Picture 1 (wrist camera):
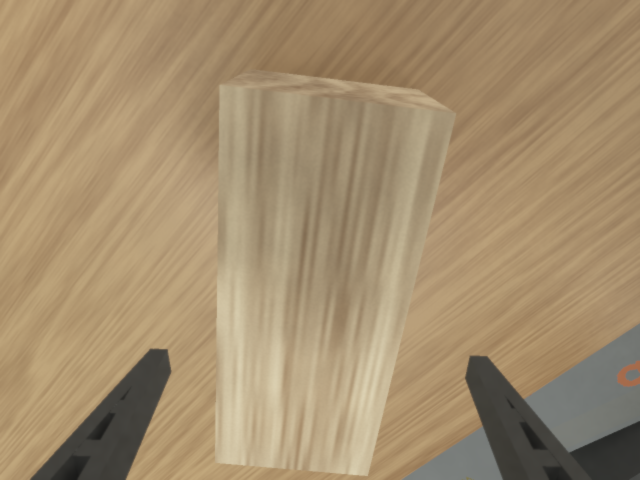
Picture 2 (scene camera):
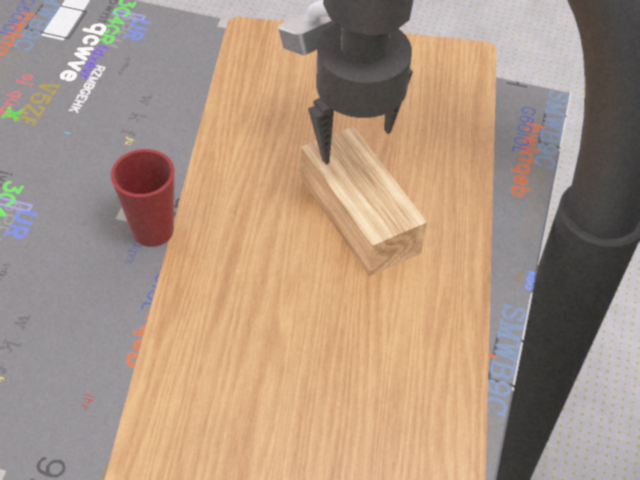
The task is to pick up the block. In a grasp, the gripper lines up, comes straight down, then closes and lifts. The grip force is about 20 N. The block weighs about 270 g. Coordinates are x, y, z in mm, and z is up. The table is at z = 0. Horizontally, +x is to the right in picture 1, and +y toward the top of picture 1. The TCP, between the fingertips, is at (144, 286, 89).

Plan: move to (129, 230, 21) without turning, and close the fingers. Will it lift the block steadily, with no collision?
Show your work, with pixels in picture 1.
Open fingertips: (205, 353) and (367, 357)
Their height above the table: 21 mm
Way in: a finger hits the block at (384, 405).
Answer: No

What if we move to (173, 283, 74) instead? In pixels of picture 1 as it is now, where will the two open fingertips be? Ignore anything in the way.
(295, 333) and (556, 338)

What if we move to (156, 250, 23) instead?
(265, 319) and (436, 322)

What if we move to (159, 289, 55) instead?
(255, 276) and (486, 281)
